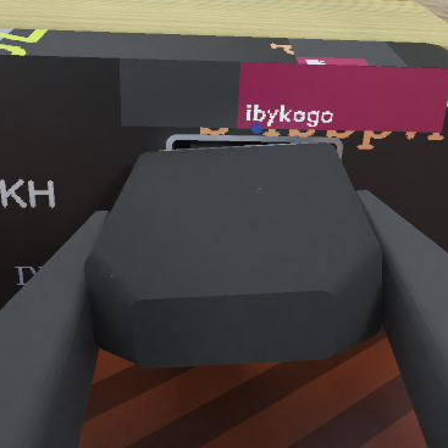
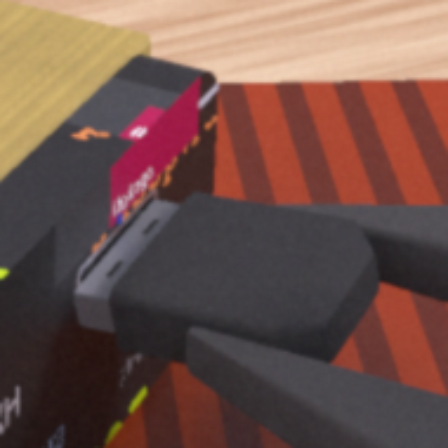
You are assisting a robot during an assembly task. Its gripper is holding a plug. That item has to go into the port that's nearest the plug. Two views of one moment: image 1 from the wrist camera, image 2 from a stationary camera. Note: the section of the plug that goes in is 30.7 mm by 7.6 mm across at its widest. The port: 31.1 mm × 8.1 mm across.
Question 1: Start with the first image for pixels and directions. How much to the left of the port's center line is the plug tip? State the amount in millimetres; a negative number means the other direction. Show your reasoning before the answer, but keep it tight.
Tip at (239, 164), port at (254, 160)
Gap along the axis ≈ 1.4 mm
Pushed straight in, it lands at (238, 160)
Its miss has a component of 15.9 px to the left
Scale that way ≈ 5.26 px/mm
Offset = 15.9 / 5.26 = 3.0 mm
Answer: 3.0

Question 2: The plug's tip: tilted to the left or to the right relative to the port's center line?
Right

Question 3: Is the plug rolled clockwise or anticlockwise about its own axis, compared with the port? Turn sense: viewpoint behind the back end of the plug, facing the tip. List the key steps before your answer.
Across its tip, its midline runs from (157, 169) to (320, 160)
Matched to the port, that would run from (157, 160) to (320, 168)
So it's rolled about 6° anticlockwise
Answer: Anticlockwise

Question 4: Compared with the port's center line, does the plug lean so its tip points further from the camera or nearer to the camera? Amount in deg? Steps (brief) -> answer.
Tip at (239, 164)
30 mm back along its center line: (236, 246)
If it were straight, that would be at (249, 274)
The difference has a component of 27.7 px nearer to the camera
At about 5.88 px/mm, that's 27.7 / 5.88 = 4.7 mm
Its back end leans asin(4.7 / 30) = 9° that way, so its tip points further from the camera
Answer: 9 degrees further
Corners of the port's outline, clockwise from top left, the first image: (172, 139), (337, 142), (332, 179), (172, 177)
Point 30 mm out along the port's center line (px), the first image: (270, 266)
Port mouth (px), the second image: (118, 249)
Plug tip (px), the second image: (117, 260)
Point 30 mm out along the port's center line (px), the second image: (267, 293)
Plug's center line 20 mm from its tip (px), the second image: (213, 279)
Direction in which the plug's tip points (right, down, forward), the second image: [-0.86, -0.09, 0.50]
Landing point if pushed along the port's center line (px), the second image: (110, 258)
